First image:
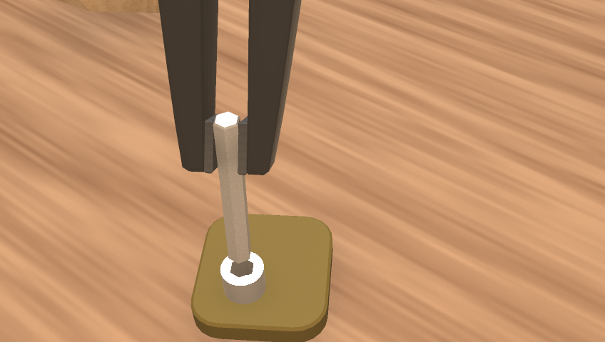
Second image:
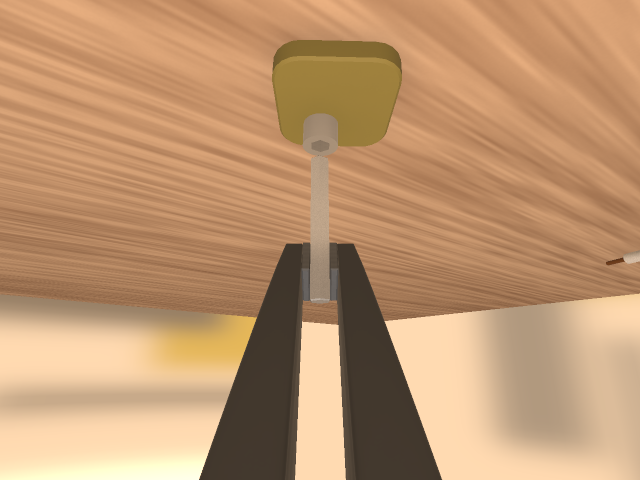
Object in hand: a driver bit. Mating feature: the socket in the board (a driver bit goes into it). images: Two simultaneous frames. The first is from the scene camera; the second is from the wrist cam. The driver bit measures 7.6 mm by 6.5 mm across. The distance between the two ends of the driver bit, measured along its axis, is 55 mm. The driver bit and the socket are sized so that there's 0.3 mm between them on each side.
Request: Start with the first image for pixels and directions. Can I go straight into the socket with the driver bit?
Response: Yes. It's lined up and straight, so slide it straight in.
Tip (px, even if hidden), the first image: (239, 255)
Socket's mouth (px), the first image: (242, 267)
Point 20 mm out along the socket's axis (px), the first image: (235, 227)
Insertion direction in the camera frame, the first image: [0.03, 0.71, 0.71]
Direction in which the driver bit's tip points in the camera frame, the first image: [0.01, 0.72, 0.69]
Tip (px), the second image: (319, 160)
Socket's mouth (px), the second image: (320, 146)
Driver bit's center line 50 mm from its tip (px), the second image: (319, 287)
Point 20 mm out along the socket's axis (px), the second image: (318, 191)
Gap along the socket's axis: 6.4 mm
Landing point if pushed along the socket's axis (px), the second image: (320, 146)
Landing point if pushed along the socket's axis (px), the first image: (241, 267)
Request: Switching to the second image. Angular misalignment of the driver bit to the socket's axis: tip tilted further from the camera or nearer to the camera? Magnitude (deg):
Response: Further, 2°
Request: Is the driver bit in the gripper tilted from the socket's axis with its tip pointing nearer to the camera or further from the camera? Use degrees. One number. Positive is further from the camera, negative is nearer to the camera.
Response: 2
